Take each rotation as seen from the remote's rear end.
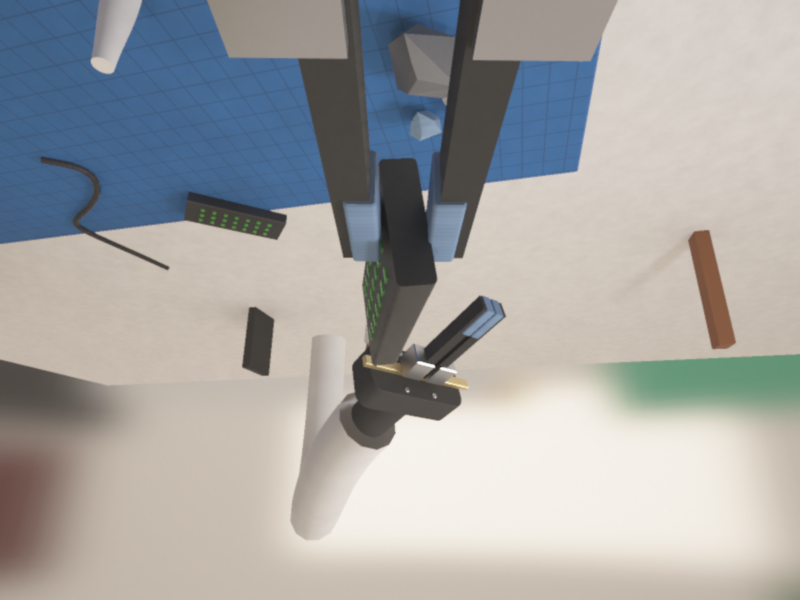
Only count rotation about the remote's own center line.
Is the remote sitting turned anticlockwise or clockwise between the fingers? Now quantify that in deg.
anticlockwise, 8.3 degrees
